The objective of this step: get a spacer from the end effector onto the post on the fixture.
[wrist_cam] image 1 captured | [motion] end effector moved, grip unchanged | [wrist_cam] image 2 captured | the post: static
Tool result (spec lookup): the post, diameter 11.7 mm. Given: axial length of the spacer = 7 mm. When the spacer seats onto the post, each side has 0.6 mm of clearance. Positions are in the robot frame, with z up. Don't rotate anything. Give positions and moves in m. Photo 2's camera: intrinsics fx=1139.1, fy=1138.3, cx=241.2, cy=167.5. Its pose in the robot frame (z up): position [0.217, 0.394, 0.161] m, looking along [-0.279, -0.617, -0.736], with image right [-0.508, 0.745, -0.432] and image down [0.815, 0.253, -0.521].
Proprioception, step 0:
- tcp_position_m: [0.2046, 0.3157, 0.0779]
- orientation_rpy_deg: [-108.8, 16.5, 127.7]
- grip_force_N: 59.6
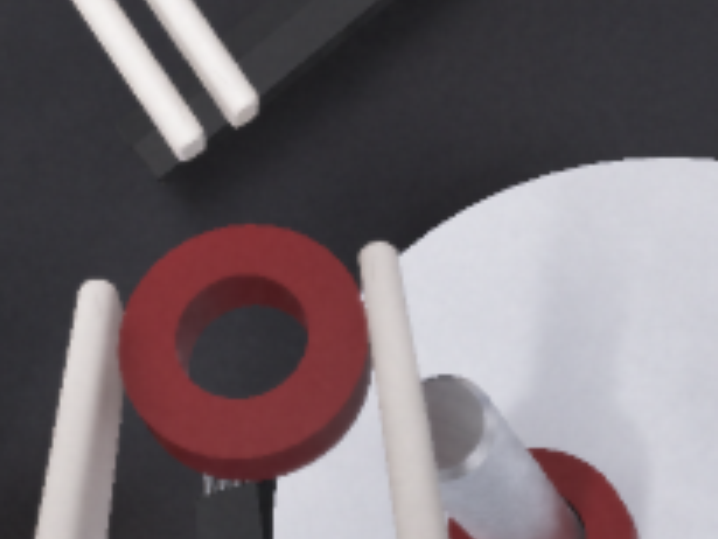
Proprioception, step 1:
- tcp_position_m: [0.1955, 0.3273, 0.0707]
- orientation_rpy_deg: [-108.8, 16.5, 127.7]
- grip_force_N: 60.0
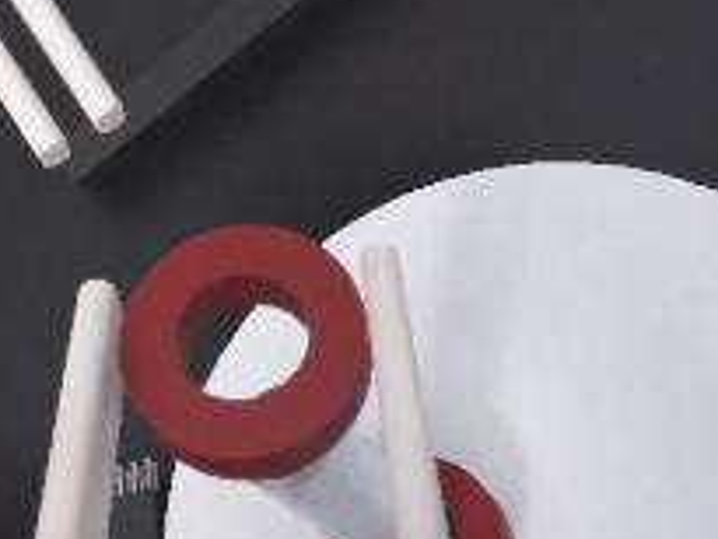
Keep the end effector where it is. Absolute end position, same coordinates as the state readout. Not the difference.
[0.1955, 0.3273, 0.0707]
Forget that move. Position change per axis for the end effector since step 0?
[-0.0091, 0.0116, -0.0072]
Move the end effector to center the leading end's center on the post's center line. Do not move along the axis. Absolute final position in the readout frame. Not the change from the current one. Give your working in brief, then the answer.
Now at [0.1955, 0.3273, 0.0707]
Move by [0.0040, 0.0024, 0.0000]
x: 0.1955 + 0.0040 = 0.1995
y: 0.3273 + 0.0024 = 0.3297
z: 0.0707 + 0.0000 = 0.0707
Answer: [0.1995, 0.3297, 0.0707]
